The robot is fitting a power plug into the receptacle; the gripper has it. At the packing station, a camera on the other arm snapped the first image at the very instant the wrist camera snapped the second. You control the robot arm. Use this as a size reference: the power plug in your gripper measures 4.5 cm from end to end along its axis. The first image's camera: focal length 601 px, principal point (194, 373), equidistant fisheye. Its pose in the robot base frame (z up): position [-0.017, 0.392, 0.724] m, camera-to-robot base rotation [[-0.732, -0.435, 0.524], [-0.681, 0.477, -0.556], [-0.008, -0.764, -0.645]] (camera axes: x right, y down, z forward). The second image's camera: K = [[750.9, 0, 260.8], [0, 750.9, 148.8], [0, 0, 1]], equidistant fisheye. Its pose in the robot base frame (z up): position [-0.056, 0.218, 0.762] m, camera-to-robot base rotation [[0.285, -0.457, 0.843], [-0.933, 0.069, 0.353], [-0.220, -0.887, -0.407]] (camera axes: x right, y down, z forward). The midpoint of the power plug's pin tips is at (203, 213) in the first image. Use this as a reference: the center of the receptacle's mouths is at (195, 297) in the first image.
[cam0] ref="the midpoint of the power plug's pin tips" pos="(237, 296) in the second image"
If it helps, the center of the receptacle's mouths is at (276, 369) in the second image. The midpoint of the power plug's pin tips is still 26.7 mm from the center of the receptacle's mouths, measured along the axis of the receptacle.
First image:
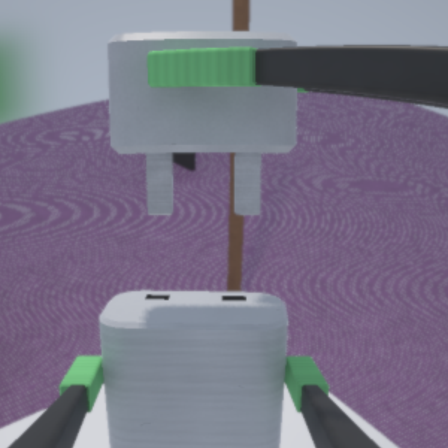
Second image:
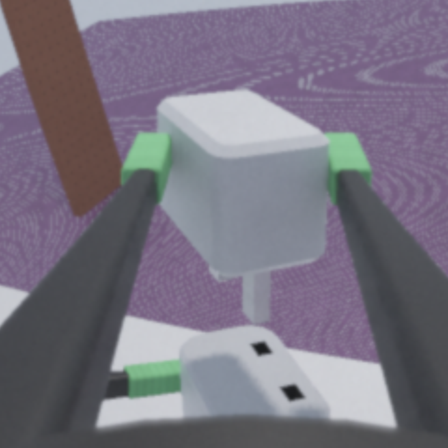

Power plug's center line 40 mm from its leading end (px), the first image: (202, 56)
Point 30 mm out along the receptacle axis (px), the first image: (194, 194)
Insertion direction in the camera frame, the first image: [0.01, 0.90, 0.43]
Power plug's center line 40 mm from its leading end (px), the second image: (237, 136)
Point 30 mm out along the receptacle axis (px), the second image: (278, 270)
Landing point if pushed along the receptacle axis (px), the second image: (238, 385)
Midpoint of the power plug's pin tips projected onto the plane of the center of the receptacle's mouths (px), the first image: (204, 311)
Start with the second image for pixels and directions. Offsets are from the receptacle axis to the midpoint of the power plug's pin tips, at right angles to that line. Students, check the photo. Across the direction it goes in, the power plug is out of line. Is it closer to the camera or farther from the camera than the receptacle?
Closer
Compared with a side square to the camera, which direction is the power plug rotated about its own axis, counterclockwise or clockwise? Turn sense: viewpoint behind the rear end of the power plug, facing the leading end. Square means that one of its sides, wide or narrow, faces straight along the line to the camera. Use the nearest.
Counterclockwise
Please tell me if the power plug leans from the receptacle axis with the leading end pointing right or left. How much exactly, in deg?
0°
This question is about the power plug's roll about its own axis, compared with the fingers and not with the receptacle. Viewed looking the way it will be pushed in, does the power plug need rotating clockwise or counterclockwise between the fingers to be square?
clockwise
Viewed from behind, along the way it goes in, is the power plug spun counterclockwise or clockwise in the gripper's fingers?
counterclockwise
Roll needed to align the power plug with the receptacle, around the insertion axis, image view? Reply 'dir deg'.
cw 3
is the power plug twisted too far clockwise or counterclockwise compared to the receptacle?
counterclockwise
